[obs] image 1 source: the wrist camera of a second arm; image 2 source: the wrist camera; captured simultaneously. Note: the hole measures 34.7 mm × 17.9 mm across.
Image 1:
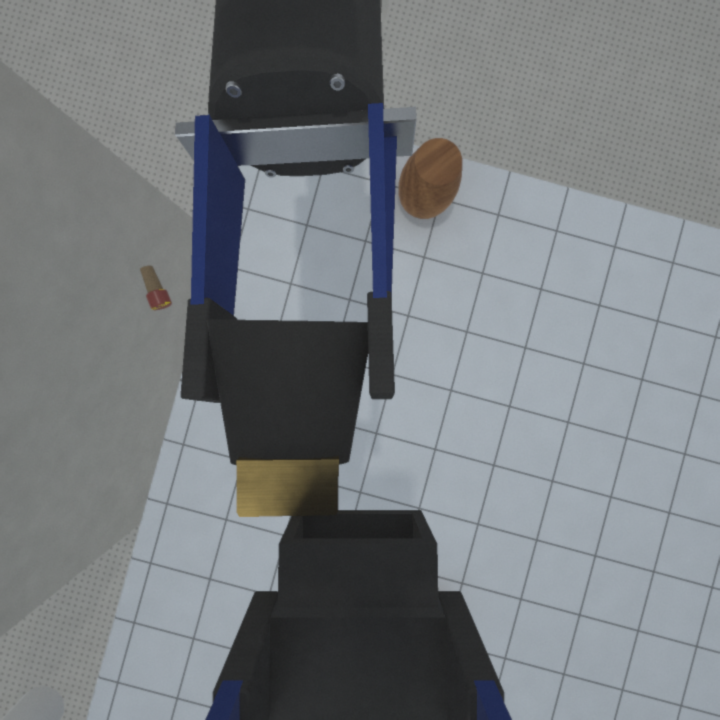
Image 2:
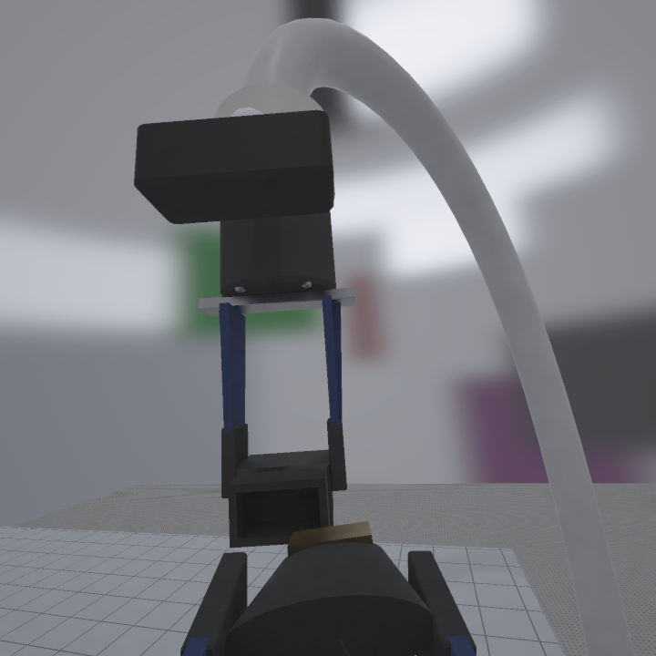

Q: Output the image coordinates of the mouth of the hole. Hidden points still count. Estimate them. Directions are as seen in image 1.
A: x=357, y=525

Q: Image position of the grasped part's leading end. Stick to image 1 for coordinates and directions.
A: x=290, y=505

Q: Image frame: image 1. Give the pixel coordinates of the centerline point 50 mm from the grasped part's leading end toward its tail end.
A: x=291, y=353

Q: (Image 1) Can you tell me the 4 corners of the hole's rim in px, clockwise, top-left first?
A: x=303, y=513, x=412, y=513, x=422, y=538, x=293, y=538

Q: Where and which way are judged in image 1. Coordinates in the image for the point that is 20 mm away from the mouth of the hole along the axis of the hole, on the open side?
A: x=357, y=455

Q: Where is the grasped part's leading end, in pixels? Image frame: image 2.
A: x=333, y=544

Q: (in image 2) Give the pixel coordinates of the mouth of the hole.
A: x=278, y=512

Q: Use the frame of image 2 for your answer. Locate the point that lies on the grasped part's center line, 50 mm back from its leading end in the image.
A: x=328, y=614

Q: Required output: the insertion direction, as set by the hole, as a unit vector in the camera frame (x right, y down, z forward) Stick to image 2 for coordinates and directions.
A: [0.02, 0.15, 0.99]

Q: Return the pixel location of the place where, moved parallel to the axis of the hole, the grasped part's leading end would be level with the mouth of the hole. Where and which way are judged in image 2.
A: x=333, y=543

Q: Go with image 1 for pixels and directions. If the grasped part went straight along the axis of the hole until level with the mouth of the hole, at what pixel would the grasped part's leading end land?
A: x=290, y=509

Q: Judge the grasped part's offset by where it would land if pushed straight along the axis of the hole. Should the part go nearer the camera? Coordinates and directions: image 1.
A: Yes

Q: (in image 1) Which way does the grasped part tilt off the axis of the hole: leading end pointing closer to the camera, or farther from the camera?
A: Farther

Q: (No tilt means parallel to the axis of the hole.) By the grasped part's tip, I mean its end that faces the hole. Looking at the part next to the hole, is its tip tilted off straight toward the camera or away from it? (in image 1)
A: Its tip is tilted off away from the camera.

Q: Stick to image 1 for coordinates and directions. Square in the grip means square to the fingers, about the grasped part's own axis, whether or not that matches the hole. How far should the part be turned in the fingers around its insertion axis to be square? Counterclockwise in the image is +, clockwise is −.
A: -7.6°

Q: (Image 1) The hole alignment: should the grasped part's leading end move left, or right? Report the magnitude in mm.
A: Right, 21 mm

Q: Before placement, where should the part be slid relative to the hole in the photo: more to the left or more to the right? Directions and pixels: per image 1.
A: It should be slid more to the right.

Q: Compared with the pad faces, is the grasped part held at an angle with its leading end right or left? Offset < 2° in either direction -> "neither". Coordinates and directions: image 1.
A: Left

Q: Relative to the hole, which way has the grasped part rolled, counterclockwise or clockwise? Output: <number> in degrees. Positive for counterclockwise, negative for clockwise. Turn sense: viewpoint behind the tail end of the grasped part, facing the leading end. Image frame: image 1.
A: 4.3

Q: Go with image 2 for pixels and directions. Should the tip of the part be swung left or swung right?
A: It should be swung left.
